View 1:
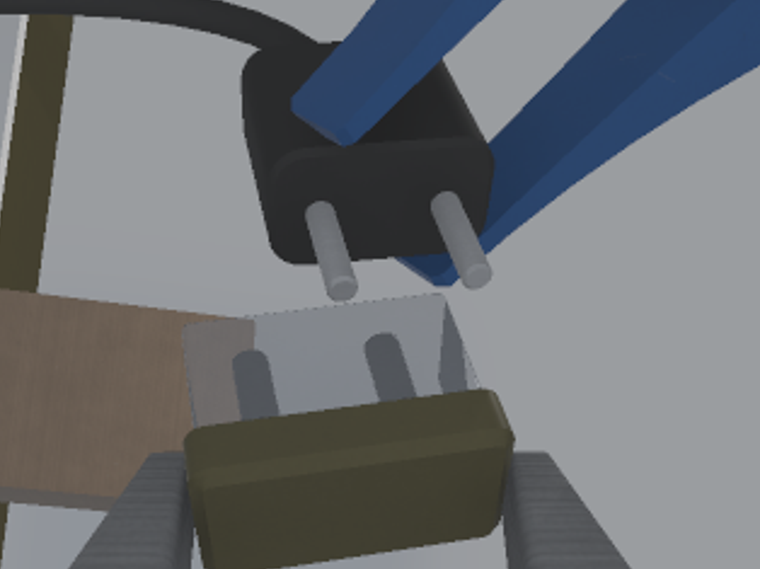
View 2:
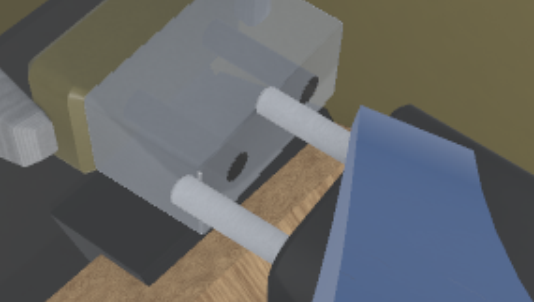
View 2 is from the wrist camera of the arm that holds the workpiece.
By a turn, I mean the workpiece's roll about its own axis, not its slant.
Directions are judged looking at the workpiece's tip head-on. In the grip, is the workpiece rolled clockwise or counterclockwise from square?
Clockwise
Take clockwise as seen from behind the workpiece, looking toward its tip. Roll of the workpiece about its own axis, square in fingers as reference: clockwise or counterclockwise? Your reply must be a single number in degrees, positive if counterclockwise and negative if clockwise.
+32
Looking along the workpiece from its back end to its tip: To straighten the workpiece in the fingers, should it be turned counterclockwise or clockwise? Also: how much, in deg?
32° clockwise
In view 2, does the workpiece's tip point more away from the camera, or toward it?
Away
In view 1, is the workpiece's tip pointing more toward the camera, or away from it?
Toward
